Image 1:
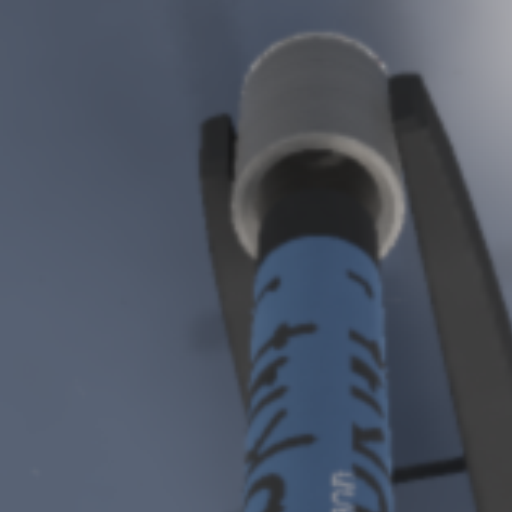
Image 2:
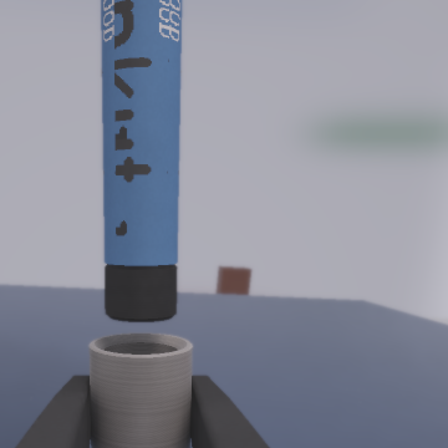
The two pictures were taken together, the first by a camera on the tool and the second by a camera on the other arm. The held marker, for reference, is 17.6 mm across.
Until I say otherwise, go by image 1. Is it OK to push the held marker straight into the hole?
Yes. It's lined up and straight, so push it straight in.
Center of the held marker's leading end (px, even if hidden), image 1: [317, 238]
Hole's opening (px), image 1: [318, 213]
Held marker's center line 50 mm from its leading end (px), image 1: [317, 469]
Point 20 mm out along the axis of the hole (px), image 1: [317, 291]
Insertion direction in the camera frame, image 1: [0.01, -0.73, 0.68]
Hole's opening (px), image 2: [140, 343]
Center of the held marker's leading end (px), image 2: [140, 316]
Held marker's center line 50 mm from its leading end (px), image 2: [141, 96]
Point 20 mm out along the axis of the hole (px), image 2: [140, 261]
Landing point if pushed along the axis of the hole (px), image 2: [140, 343]
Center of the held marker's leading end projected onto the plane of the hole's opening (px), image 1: [318, 213]

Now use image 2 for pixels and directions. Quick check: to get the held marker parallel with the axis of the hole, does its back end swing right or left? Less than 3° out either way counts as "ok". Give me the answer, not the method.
ok
